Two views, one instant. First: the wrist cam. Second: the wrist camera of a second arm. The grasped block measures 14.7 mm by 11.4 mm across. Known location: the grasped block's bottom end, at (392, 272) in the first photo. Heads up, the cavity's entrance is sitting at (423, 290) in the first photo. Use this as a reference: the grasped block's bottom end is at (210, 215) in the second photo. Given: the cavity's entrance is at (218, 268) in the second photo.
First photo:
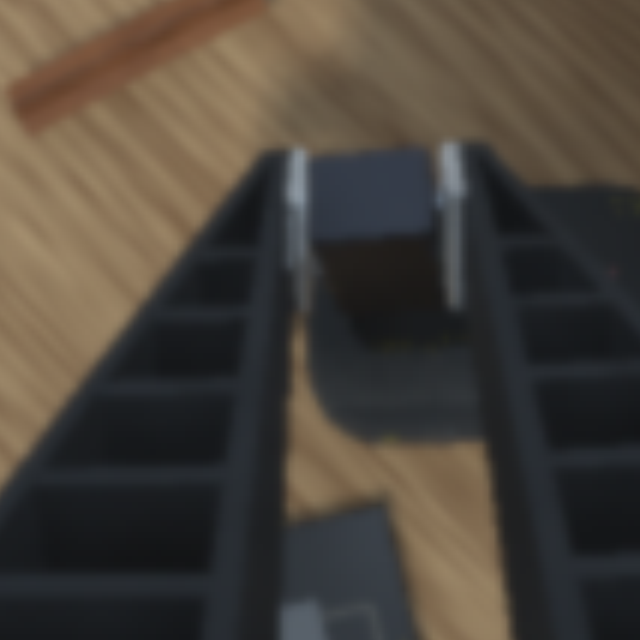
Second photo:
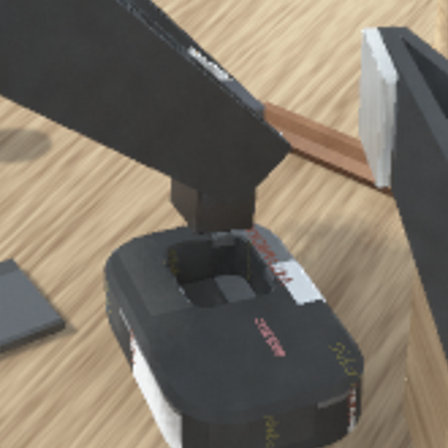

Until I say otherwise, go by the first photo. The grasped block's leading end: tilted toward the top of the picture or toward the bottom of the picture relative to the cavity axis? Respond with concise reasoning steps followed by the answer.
Leading end at (392, 272)
20 mm back along its center line: (372, 206)
If it were straight, that would be at (392, 227)
The difference has a component of 21.6 px toward the top of the picture
At about 8.21 px/mm, that's 21.6 / 8.21 = 2.6 mm
Its top leans asin(2.6 / 20) = 7° that way, so its leading end points toward the bottom of the picture
Final answer: down
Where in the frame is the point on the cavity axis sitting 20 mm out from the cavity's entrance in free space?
(426, 249)
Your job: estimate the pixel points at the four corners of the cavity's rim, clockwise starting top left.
(350, 236), (490, 230), (497, 345), (354, 351)
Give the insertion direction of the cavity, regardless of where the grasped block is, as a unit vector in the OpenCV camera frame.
[-0.01, 0.28, 0.96]
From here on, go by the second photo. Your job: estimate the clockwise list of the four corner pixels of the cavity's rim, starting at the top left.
(159, 249), (240, 230), (280, 289), (194, 309)
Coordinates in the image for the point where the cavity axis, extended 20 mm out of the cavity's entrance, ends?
(217, 176)
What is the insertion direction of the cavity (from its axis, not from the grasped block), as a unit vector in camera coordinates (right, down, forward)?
[0.02, 0.86, 0.52]
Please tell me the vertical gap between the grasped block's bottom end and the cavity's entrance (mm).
9.2 mm
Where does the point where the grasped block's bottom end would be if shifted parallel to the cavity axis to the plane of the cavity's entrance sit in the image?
(211, 255)
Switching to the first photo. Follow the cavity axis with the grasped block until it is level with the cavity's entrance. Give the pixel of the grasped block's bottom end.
(392, 290)
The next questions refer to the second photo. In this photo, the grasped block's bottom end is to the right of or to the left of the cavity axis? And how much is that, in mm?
left, 1.3 mm
